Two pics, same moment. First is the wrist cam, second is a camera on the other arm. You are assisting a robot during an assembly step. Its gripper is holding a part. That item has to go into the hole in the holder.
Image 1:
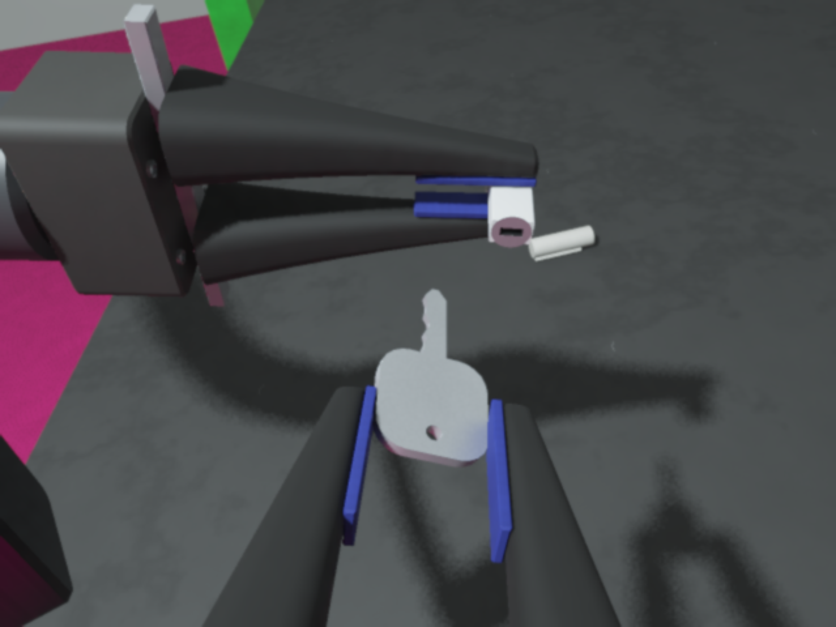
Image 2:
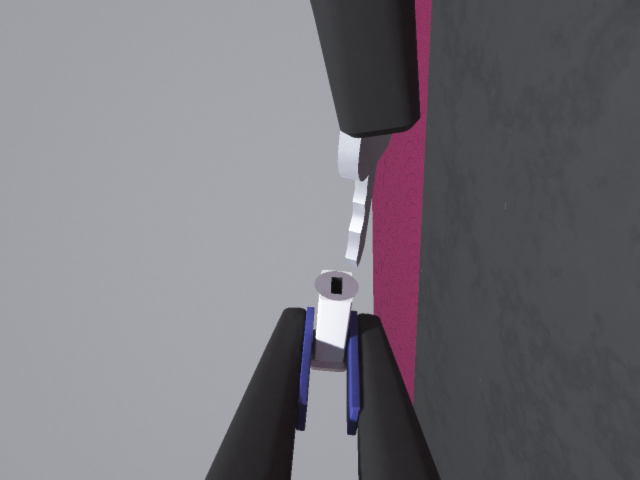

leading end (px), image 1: (433, 292)
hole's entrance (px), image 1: (511, 232)
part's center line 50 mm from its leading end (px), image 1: (430, 452)
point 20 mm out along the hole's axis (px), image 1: (513, 279)
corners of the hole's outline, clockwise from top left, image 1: (500, 227), (523, 228), (522, 236), (498, 235)
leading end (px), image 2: (353, 263)
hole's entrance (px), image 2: (336, 285)
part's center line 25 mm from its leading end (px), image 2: (368, 153)
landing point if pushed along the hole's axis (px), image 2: (341, 346)
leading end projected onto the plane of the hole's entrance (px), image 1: (438, 230)
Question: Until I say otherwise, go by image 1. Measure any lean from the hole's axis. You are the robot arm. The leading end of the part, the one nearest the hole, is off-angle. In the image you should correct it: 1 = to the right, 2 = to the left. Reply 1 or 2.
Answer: 1
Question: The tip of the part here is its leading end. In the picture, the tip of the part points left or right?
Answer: left
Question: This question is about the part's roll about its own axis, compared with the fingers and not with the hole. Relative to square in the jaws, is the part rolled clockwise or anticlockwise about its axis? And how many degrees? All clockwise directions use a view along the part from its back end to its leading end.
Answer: clockwise, 16°
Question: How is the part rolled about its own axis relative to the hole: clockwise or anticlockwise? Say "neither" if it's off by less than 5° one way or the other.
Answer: clockwise
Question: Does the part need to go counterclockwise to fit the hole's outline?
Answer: Yes
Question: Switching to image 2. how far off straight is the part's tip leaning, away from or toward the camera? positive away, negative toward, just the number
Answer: -2°
